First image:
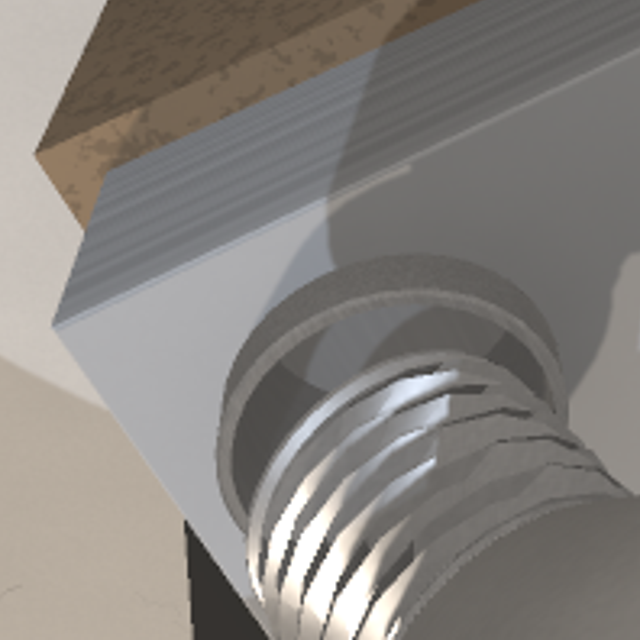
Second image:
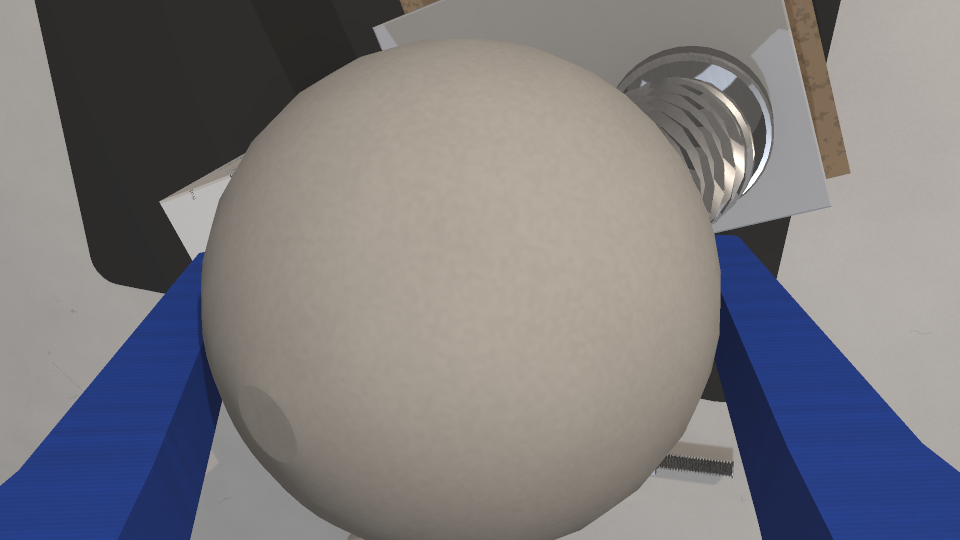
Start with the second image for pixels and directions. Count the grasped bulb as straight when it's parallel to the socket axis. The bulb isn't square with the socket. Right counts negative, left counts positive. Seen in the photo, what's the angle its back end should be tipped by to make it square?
-20.6°

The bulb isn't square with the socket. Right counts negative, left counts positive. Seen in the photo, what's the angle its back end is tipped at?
20.6°

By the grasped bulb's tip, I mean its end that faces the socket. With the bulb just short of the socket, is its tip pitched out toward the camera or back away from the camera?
Out toward the camera

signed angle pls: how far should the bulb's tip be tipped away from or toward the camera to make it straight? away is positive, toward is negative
+5.0°
